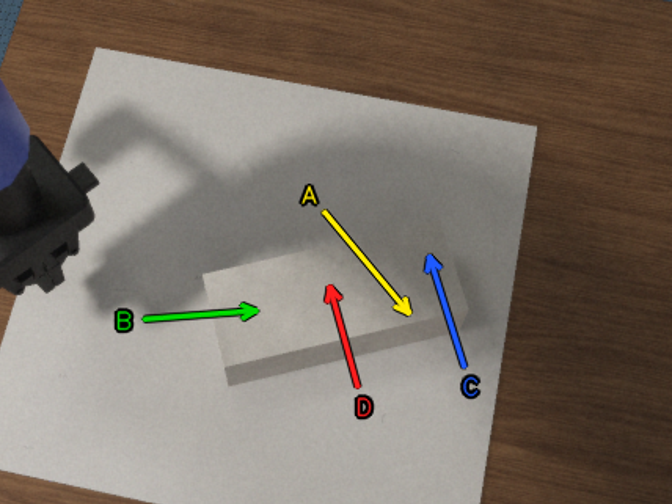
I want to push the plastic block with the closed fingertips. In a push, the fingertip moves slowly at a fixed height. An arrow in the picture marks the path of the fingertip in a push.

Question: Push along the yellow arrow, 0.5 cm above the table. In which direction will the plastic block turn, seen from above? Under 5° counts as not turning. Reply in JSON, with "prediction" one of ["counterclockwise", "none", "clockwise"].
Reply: {"prediction": "clockwise"}
